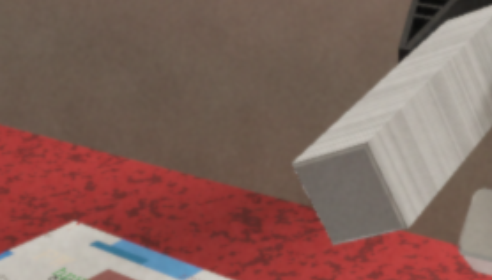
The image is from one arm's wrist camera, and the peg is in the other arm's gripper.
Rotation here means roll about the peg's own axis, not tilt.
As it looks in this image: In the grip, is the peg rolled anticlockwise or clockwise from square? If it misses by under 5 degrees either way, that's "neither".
Anticlockwise
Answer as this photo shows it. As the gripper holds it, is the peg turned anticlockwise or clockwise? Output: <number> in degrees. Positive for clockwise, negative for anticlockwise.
-25.5
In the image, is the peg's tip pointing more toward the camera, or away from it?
Toward
